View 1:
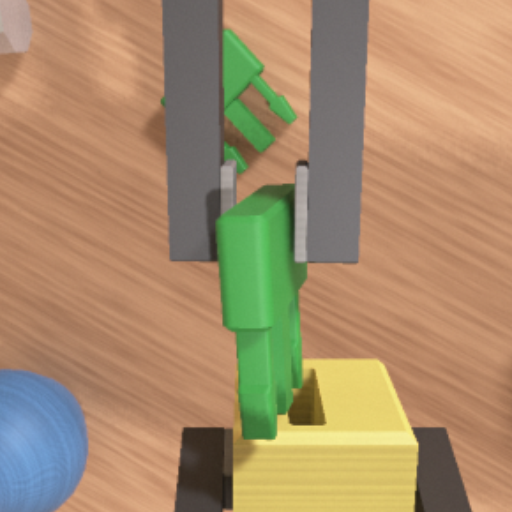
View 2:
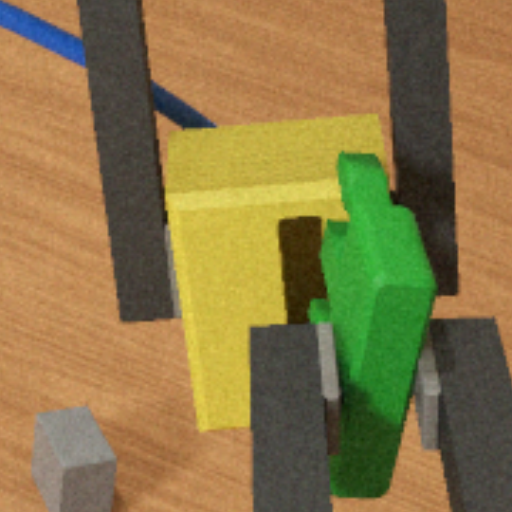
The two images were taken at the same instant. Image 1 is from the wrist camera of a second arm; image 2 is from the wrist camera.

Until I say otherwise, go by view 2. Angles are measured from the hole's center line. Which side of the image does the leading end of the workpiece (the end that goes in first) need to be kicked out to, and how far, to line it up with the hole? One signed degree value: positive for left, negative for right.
-4°
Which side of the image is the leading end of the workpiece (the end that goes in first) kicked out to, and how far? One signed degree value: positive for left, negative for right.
4°
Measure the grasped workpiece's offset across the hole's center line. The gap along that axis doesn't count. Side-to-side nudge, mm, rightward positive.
-6.6 mm
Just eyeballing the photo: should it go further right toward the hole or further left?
It should go further left.
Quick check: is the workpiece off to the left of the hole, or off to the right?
It's off to the right.
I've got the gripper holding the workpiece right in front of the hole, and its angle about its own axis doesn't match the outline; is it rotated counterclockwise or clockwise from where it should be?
It's rotated 13° clockwise from where it should be.
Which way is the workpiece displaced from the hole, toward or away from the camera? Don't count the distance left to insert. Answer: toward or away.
toward
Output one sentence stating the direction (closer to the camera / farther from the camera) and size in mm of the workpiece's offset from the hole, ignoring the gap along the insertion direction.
The workpiece is 13.9 mm closer to the camera.
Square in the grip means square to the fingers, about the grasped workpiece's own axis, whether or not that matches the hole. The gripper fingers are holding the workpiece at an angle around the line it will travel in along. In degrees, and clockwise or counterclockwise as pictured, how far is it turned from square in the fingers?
10 degrees, clockwise
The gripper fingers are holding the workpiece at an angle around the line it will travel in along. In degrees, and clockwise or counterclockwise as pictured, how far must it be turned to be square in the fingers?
10 degrees, counterclockwise
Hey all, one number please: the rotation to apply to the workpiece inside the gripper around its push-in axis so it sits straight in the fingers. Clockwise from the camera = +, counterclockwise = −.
-10°
